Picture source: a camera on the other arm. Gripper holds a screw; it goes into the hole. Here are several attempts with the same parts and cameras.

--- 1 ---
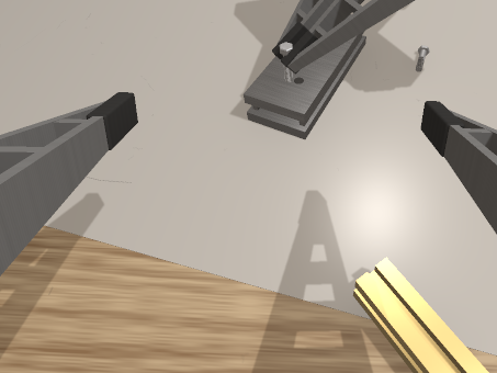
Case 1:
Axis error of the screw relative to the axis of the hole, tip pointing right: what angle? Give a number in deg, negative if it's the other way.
0.6

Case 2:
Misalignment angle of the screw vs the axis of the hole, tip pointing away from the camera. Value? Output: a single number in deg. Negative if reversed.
0.5

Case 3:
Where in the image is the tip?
[288, 80]

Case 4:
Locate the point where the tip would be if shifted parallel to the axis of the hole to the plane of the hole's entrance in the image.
[289, 85]

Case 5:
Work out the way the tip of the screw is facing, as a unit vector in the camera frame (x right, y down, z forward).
[0.01, 0.66, 0.75]

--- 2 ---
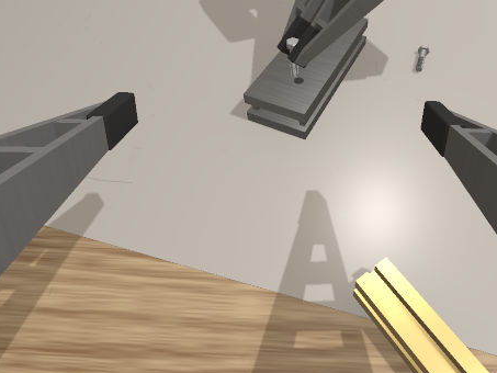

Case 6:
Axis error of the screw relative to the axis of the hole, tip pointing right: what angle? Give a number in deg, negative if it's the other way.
0.1

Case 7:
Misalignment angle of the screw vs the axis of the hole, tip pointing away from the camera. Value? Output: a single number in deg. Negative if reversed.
0.1

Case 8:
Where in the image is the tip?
[294, 74]

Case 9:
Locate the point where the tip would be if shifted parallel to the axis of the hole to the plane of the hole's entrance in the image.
[294, 76]

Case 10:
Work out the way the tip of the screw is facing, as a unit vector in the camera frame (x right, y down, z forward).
[0.01, 0.66, 0.75]

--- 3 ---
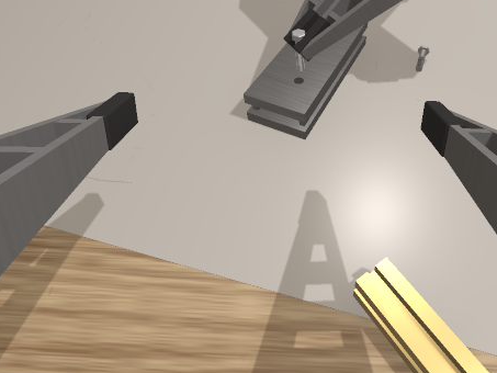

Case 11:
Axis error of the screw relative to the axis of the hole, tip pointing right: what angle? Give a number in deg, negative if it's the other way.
0.7

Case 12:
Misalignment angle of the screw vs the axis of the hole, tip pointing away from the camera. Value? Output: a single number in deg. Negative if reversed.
-1.3

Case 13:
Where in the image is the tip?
[300, 69]

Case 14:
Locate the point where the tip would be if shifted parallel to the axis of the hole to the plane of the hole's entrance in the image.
[301, 84]

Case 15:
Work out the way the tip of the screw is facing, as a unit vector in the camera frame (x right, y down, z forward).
[0.02, 0.68, 0.73]

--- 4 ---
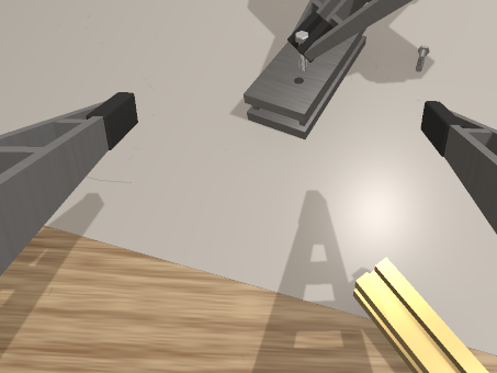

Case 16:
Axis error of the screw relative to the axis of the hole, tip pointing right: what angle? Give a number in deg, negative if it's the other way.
0.0

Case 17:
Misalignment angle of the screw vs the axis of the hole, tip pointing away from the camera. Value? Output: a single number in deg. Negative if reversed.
0.0

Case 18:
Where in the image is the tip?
[303, 69]

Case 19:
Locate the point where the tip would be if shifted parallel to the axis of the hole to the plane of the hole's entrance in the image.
[303, 78]

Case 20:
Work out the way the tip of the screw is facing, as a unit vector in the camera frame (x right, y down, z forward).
[0.00, 0.66, 0.75]

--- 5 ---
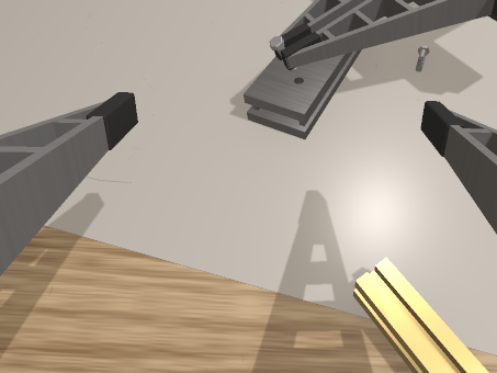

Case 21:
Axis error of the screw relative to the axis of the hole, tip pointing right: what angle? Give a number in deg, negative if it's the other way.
21.3

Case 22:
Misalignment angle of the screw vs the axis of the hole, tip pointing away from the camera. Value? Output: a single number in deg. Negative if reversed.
11.8

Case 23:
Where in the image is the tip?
[294, 68]

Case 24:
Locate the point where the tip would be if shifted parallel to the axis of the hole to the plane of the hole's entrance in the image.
[295, 85]

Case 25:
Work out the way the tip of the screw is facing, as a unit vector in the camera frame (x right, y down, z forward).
[0.35, 0.44, 0.82]

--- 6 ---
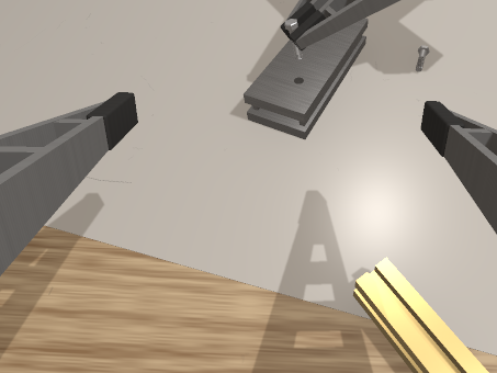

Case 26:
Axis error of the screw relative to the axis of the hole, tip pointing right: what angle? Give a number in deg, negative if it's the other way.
9.5

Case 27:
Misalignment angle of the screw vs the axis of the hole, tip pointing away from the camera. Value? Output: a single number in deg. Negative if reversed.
-4.9

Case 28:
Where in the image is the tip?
[299, 57]

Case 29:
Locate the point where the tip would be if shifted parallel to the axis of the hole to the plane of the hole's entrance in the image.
[299, 68]

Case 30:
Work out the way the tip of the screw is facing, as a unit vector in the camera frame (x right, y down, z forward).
[0.17, 0.71, 0.68]

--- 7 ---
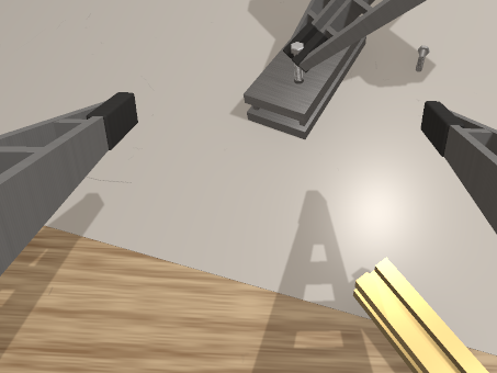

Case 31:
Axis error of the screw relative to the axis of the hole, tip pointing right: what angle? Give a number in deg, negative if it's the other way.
0.0

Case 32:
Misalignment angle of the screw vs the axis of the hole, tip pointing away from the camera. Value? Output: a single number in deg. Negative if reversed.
0.0

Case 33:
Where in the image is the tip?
[298, 79]

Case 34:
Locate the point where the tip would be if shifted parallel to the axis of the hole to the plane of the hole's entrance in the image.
[298, 80]

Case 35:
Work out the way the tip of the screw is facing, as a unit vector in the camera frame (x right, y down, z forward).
[0.00, 0.66, 0.75]

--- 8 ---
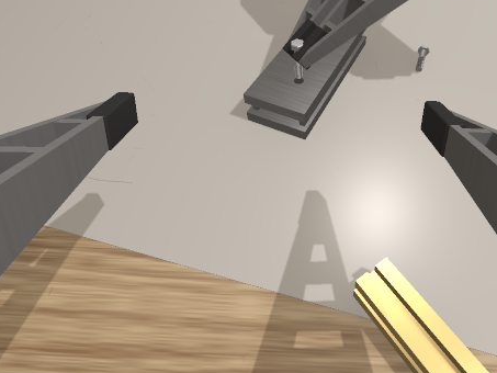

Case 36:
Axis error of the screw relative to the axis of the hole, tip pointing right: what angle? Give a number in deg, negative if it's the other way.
0.0

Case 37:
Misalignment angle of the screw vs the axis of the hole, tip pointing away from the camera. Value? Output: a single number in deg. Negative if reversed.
0.1

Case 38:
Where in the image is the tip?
[298, 76]

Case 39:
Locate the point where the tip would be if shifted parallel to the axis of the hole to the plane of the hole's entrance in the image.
[299, 80]

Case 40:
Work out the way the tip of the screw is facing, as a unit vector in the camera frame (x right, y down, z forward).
[0.00, 0.66, 0.75]
